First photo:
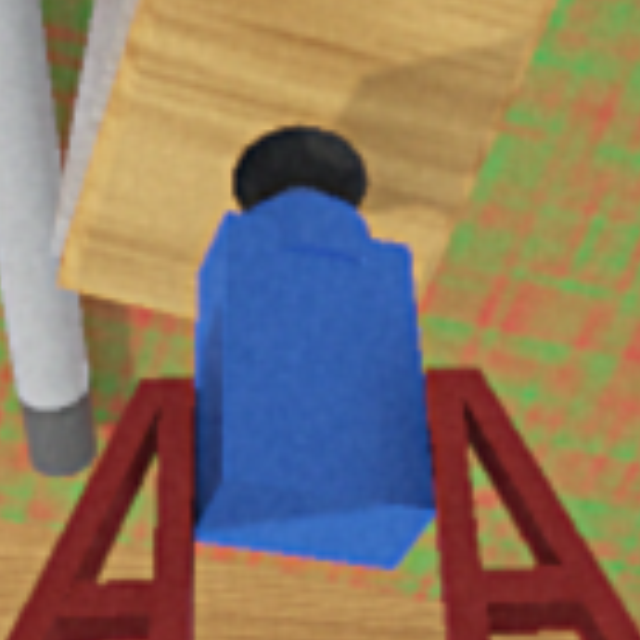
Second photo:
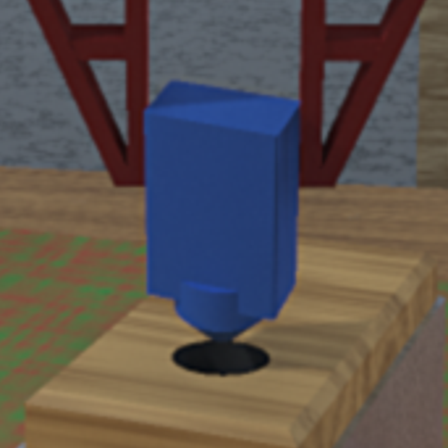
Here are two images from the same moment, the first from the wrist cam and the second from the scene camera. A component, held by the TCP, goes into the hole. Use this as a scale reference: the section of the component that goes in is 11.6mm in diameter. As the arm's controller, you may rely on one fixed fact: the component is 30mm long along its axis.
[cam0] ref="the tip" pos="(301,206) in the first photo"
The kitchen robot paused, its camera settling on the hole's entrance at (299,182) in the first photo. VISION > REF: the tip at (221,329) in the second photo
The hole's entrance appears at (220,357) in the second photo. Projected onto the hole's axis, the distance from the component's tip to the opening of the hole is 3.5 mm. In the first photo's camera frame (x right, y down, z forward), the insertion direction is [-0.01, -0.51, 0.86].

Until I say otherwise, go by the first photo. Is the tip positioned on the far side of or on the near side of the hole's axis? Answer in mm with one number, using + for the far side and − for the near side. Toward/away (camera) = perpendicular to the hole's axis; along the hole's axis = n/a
0.0
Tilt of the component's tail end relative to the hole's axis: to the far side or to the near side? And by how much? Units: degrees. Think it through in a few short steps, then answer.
If it were straight, the component would be seen about 36° from end-on
It's seen about 50° from end-on
Its tail end leans 50 - 36 = 14° to the far side, so its tip points to the near side
So: Far side, 14°
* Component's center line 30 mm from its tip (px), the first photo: (312,522)
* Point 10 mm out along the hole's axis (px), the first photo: (302,252)
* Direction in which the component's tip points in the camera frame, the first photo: [-0.02, -0.71, 0.71]
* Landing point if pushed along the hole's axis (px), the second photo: (221,357)
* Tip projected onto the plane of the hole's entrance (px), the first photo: (300,182)
